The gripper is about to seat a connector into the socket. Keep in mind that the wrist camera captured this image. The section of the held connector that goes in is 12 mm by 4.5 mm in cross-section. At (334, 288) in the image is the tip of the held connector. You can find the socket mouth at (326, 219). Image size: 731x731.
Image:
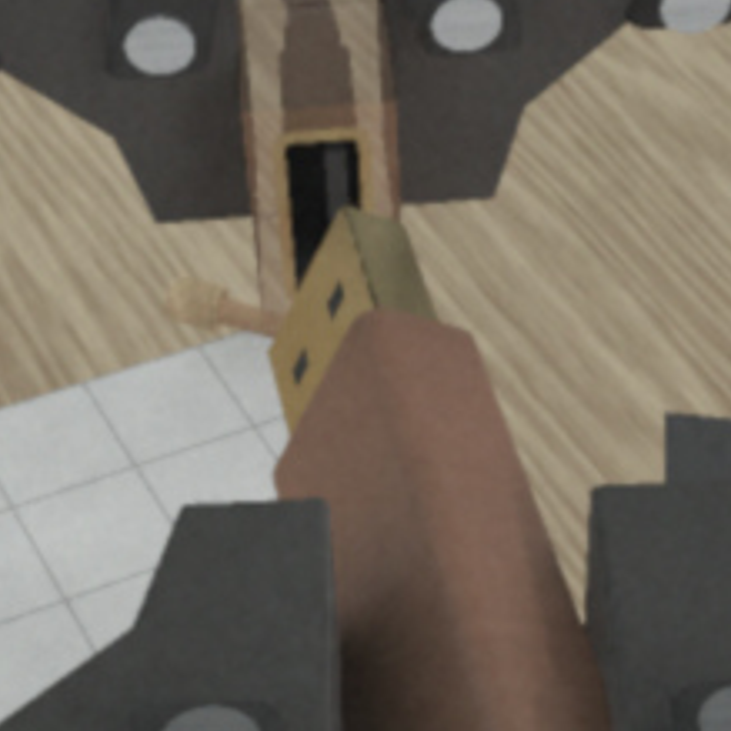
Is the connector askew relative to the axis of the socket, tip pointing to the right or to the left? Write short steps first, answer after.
Tip at (334, 288)
30 mm back along its center line: (435, 617)
If it were straight, that would be at (361, 626)
The difference has a component of 74.5 px to the right
At about 18.75 px/mm, that's 74.5 / 18.75 = 4.0 mm
Its back end leans asin(4.0 / 30) = 8° that way, so its tip points to the left
Answer: left
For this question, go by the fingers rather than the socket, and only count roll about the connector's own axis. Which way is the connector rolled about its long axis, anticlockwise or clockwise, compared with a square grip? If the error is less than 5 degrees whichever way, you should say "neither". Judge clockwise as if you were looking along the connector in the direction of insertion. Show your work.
Across its tip, its midline runs from (302, 279) to (365, 297)
Square in the fingers, that would run from (299, 294) to (368, 283)
So it's rolled about 28° clockwise
Answer: clockwise
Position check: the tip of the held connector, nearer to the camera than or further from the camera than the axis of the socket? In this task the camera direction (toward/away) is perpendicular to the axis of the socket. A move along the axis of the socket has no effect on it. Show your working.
Tip at (334, 288), socket at (326, 219)
Gap along the axis ≈ 11.9 mm
Pushed straight in, it lands at (325, 183)
Its miss has a component of 35.9 px nearer to the camera
Scale that way ≈ 12.39 px/mm
Offset = 35.9 / 12.39 = 2.9 mm
Answer: nearer
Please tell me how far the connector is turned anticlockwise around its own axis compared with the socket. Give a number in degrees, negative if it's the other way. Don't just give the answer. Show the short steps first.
Across its tip, its midline runs from (302, 279) to (365, 297)
Matched to the socket, that would run from (299, 294) to (368, 283)
So it's rolled about 28° clockwise
Answer: -28
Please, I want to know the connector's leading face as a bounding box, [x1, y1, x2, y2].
[265, 202, 406, 369]
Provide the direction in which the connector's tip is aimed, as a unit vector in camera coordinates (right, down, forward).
[-0.18, -0.70, 0.69]
